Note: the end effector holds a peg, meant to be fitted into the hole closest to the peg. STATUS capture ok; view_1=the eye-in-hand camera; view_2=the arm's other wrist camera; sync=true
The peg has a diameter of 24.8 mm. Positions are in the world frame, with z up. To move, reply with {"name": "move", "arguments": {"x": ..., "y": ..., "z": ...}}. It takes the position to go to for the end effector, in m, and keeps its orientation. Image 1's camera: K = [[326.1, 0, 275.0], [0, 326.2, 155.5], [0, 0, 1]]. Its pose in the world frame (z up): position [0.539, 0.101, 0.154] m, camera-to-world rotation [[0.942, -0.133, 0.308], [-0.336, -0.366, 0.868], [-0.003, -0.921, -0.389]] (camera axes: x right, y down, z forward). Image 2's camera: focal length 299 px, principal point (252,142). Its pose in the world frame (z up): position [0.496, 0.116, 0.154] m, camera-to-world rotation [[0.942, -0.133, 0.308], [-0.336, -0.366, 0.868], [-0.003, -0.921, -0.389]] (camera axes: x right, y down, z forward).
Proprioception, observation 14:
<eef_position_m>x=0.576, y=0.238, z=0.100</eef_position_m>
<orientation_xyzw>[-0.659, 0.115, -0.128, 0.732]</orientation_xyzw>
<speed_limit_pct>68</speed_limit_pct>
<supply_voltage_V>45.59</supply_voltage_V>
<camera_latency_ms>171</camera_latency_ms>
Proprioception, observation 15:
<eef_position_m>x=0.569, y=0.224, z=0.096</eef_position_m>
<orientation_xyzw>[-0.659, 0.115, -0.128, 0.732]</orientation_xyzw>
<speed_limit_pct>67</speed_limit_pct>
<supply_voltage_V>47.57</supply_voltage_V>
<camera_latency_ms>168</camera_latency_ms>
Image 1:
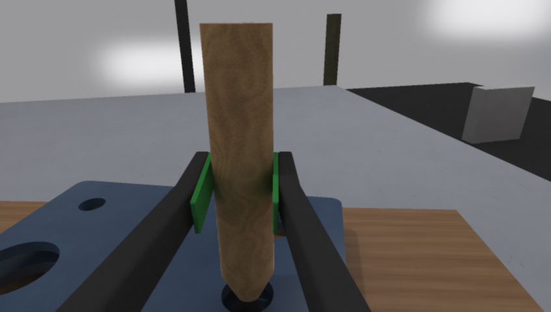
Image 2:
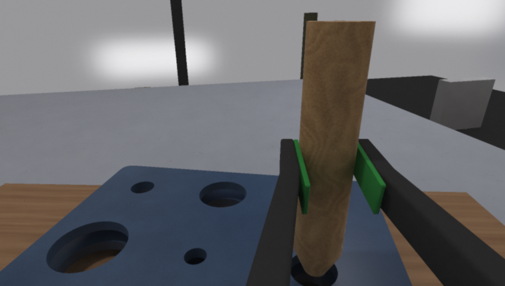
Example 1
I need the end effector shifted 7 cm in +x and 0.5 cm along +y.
{"name": "move", "arguments": {"x": 0.639, "y": 0.229, "z": 0.096}}
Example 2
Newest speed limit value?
67%
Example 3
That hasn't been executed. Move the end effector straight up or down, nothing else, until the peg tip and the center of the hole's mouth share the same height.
{"name": "move", "arguments": {"x": 0.569, "y": 0.224, "z": 0.095}}
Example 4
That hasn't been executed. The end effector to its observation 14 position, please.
{"name": "move", "arguments": {"x": 0.576, "y": 0.238, "z": 0.100}}
